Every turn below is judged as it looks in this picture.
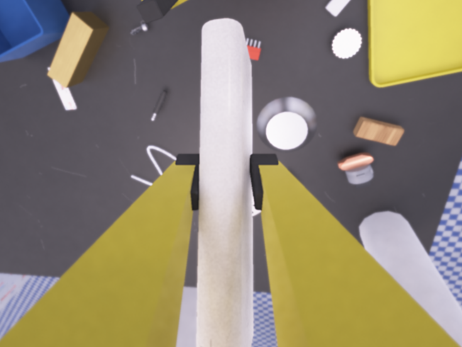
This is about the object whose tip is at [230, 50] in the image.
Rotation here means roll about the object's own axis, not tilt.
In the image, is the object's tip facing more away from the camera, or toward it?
away
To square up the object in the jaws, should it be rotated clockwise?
yes
